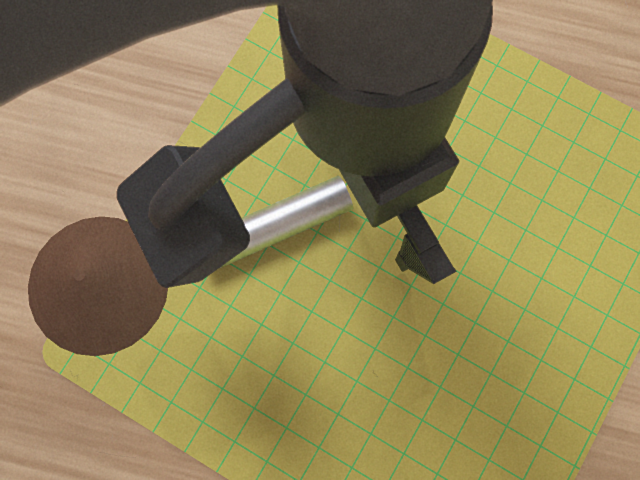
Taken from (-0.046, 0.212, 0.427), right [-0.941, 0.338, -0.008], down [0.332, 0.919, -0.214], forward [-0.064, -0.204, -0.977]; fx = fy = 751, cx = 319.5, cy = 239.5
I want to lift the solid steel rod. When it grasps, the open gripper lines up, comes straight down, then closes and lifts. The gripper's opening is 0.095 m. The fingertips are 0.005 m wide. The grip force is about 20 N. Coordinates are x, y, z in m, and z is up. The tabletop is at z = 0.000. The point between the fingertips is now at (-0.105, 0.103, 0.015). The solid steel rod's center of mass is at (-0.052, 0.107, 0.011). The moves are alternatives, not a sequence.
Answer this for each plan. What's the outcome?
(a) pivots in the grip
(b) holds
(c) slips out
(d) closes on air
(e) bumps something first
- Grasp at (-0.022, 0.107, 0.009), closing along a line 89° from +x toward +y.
b
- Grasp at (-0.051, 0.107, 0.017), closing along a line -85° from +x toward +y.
c
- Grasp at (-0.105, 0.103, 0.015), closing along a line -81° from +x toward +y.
d
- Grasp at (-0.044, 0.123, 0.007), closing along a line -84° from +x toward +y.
b
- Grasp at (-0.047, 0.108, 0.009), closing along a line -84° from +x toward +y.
b
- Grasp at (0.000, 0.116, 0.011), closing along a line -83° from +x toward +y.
d
